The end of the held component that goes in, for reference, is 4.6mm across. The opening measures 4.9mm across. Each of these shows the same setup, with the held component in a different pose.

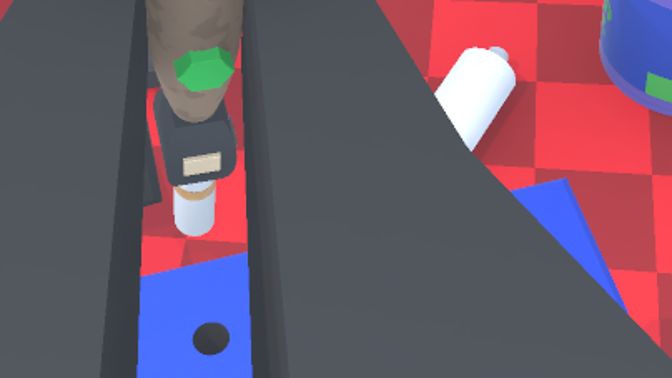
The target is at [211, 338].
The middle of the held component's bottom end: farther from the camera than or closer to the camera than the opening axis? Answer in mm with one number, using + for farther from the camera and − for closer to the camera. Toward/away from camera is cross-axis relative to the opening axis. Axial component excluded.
-0.4

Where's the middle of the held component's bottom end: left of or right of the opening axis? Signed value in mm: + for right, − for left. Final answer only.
1.3

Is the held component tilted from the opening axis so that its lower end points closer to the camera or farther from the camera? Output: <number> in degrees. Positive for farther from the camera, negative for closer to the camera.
8
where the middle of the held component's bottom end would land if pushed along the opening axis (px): [221, 338]

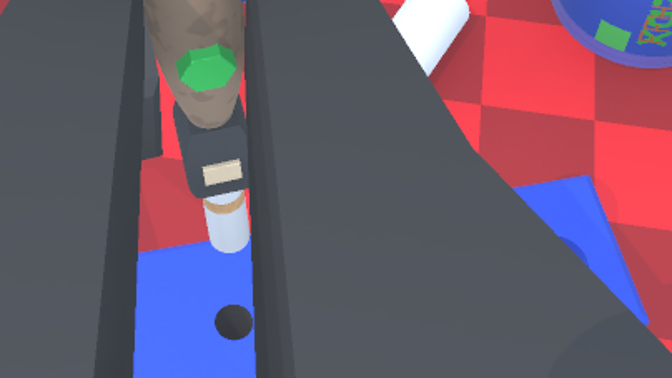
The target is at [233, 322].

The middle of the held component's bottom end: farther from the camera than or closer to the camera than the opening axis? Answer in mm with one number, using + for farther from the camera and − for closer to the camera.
0.4

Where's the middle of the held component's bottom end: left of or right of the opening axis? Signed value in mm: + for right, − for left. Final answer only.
-0.9

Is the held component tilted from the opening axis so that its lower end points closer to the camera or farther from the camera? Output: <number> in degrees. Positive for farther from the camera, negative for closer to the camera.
-3
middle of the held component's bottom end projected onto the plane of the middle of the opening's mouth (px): [226, 318]

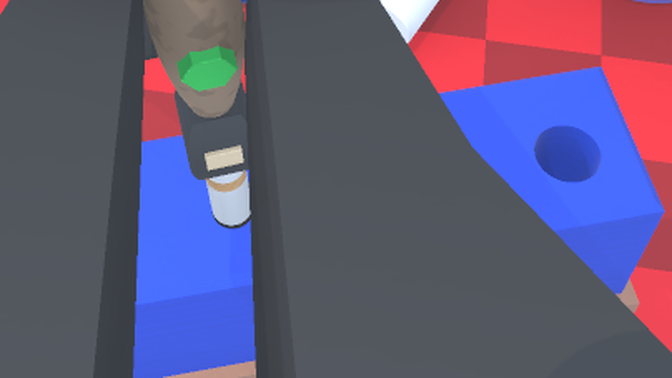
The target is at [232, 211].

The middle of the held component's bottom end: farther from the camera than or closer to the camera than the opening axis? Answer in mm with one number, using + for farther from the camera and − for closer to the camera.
-3.4

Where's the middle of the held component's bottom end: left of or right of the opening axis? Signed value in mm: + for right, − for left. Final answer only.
0.0

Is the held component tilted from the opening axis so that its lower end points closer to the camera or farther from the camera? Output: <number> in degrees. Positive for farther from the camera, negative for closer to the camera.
2
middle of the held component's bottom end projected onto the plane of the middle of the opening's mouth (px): [231, 236]

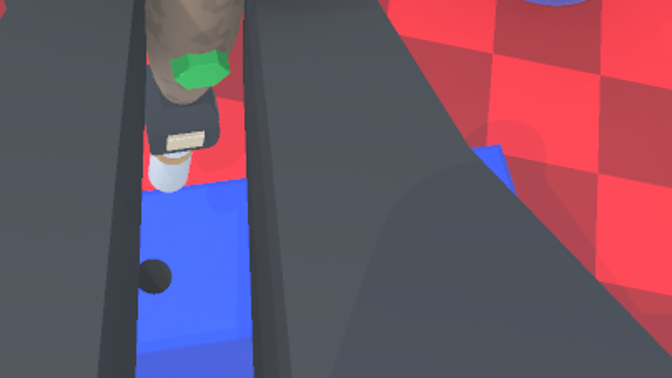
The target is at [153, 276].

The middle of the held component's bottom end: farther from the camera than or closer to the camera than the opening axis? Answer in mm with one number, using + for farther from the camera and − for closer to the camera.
4.0

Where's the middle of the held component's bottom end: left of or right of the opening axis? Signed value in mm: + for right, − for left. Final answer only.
-0.8

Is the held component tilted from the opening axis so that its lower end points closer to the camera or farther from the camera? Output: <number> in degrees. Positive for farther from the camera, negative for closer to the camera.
2
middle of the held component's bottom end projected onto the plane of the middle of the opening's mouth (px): [153, 246]

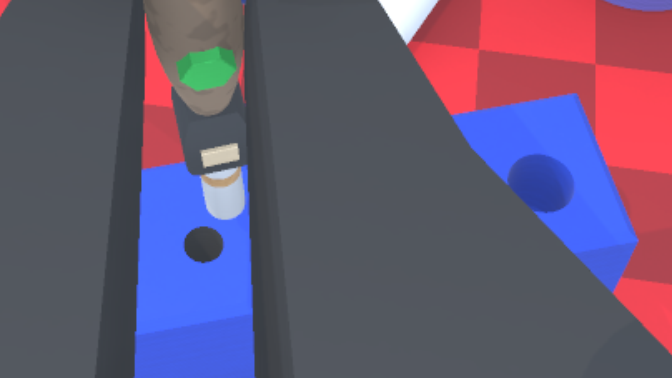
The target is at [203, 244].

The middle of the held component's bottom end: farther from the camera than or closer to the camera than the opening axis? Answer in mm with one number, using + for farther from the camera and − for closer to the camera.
0.7

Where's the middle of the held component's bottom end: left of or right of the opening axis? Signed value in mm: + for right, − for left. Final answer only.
2.7

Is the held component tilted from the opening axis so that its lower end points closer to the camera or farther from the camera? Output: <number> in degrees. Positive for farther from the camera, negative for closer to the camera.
2
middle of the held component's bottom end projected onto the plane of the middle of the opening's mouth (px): [225, 238]

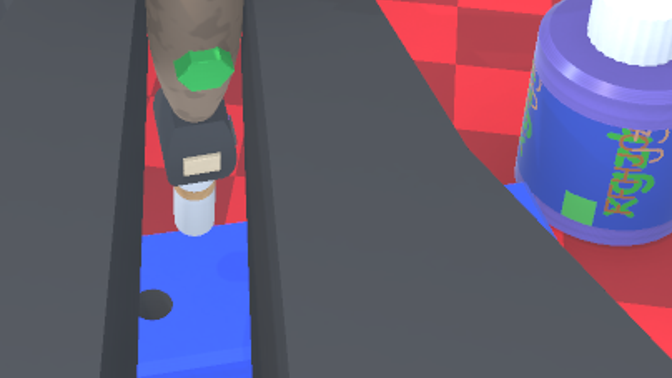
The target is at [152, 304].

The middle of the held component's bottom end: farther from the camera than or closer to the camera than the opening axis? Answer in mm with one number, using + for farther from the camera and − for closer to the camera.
2.0

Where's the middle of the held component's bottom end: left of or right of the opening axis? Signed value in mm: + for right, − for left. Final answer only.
5.1

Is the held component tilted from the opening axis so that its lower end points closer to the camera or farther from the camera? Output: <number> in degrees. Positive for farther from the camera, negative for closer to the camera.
16
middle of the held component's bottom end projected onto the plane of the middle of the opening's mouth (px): [194, 290]

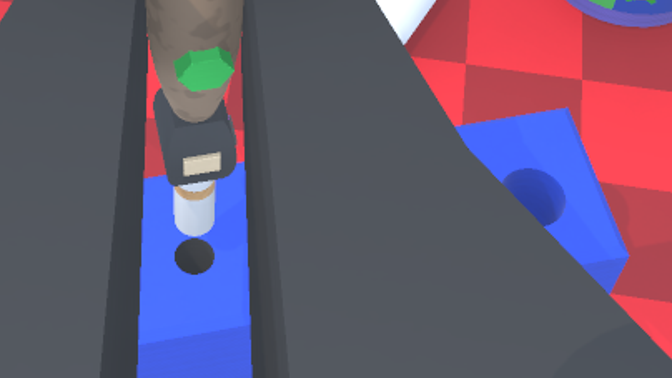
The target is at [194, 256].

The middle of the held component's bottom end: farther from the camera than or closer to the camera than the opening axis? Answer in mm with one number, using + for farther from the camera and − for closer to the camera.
0.0

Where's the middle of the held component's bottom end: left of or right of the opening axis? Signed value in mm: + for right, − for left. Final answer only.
0.0

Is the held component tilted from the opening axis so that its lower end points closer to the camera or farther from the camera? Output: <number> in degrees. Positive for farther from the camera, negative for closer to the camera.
0
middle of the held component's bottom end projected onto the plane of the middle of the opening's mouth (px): [194, 256]

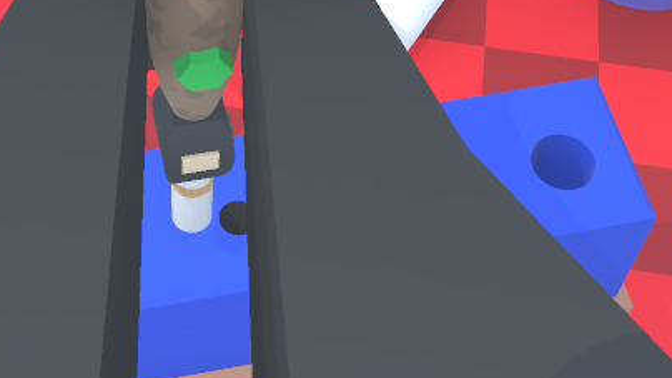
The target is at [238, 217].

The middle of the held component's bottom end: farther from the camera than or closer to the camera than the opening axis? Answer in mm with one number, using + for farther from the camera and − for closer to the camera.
-6.5

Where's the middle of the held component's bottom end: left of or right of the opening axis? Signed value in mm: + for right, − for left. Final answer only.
-5.5

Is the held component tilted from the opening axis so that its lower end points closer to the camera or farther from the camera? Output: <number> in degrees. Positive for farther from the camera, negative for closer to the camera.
1
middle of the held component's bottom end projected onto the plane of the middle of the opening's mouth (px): [192, 263]
